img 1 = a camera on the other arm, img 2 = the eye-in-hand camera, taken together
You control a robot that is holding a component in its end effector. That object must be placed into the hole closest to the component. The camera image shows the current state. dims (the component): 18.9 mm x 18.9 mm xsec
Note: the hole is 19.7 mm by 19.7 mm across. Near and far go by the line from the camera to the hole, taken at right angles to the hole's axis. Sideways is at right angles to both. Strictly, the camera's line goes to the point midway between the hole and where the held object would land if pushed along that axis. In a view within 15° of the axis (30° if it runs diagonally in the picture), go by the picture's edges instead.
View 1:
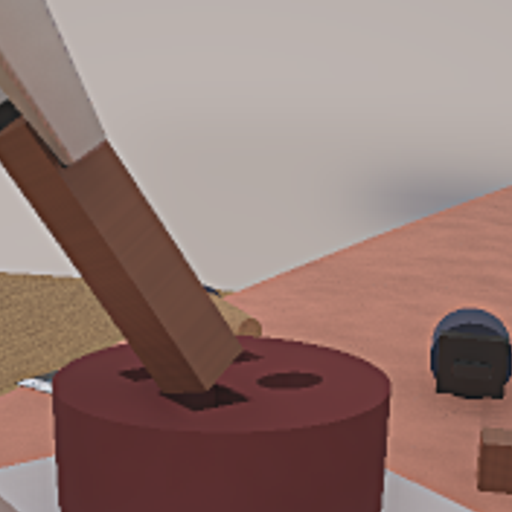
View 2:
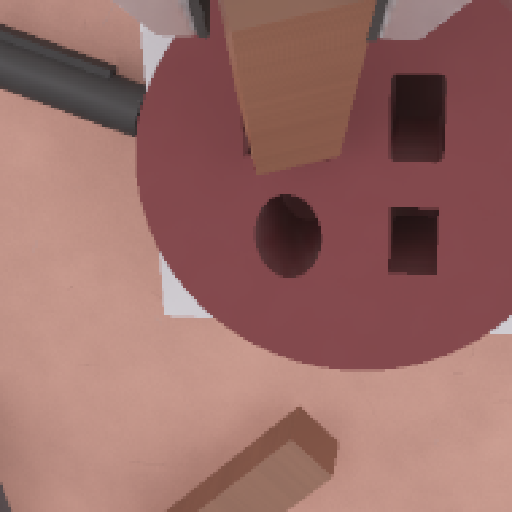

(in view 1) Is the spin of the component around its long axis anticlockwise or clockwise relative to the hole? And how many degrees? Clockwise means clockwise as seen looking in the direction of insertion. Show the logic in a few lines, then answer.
Across its tip, its midline runs from [184, 392] to [221, 351]
Matched to the hole, that would run from [180, 392] to [226, 351]
So it's rolled about 15° anticlockwise
Final answer: Anticlockwise, 15°
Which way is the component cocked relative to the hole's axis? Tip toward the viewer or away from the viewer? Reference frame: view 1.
Away
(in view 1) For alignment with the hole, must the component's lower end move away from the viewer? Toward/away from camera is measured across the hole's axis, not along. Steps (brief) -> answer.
View 1: tip at [203, 371], hole at [205, 396]
View 2: tip at [288, 125], hole at [285, 116]
Let g be the gap along the axis, d the offset away from view 1's camera, and s the offset to the right in view 1
s ≈ -0.8 mm
In view 1 it looks 7.1 mm out along the axis: 0.95 g + 0.3 d = 7.1
In view 2 it looks 1.6 mm across the axis (right is positive): 1.0 d - 0.05 s = 1.6
Solving: g = 7.0 mm, d = 1.6 mm
Final answer: No
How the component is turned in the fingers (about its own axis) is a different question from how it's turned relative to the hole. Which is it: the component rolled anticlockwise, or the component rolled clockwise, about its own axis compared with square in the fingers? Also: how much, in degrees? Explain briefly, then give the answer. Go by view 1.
Across its tip, its midline runs from [184, 392] to [221, 351]
Square in the fingers, that would run from [180, 392] to [226, 351]
So it's rolled about 15° anticlockwise
Final answer: Anticlockwise, 15°
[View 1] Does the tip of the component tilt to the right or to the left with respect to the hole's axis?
Right
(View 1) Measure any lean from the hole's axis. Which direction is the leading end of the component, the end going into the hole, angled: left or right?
right
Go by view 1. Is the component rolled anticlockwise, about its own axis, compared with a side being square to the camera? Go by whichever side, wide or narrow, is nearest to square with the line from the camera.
Yes
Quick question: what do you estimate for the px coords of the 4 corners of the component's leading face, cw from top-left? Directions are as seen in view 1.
[199, 353], [243, 349], [207, 391], [163, 394]
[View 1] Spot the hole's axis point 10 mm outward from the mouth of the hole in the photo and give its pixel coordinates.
[206, 363]
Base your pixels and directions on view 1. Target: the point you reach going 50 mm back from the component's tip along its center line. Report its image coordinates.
[109, 231]
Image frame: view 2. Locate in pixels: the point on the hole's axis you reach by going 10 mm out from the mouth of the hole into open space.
[278, 128]
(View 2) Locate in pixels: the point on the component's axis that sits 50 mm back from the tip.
[287, 50]
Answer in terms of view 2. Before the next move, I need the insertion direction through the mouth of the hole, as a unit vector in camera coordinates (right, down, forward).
[0.16, -0.38, 0.91]
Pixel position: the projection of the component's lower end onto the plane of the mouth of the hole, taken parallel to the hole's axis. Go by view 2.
[292, 117]
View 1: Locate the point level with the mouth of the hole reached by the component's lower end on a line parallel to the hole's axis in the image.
[203, 394]
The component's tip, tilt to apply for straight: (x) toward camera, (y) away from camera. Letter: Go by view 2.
x
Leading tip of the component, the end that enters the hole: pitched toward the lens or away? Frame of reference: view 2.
Away
